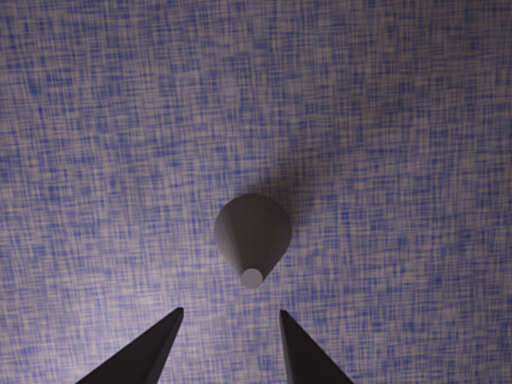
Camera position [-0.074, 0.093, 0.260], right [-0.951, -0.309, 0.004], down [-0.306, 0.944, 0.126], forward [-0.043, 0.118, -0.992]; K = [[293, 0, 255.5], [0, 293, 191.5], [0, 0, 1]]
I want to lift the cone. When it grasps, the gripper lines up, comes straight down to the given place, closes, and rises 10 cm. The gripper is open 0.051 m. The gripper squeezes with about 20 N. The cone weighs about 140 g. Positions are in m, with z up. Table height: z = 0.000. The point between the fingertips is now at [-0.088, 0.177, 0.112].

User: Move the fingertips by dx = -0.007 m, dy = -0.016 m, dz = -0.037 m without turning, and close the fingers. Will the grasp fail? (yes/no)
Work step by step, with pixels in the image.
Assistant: Open fingertips: [214, 263] and [292, 265]
Their height above the table: 0.075 m
Way in: clear.
The fingers overlap it by 0.026 m from their tips.
Width at the pads: 0.027 m
Once gripped, the pads press on it about 15° from head-on.
Weight: about 140 g
Center of mass: [252, 242], 0.001 m horizontally from the middle of where it's gripped
The pads can hold that.
Answer: no

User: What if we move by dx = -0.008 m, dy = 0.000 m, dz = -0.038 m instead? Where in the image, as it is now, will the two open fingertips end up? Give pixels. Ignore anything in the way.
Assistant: [209, 285] and [286, 287]

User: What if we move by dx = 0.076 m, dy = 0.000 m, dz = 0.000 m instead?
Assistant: [44, 270] and [141, 272]

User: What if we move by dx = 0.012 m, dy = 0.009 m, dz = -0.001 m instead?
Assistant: [157, 319] and [252, 321]

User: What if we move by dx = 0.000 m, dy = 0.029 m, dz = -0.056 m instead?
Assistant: [191, 306] and [260, 308]

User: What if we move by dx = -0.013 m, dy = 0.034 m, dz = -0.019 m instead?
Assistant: [196, 352] and [279, 354]

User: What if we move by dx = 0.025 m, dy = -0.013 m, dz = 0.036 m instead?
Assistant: [111, 312] and [237, 316]

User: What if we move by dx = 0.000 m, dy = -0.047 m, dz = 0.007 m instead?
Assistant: [207, 233] and [310, 236]

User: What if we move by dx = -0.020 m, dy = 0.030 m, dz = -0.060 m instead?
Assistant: [217, 313] and [285, 315]
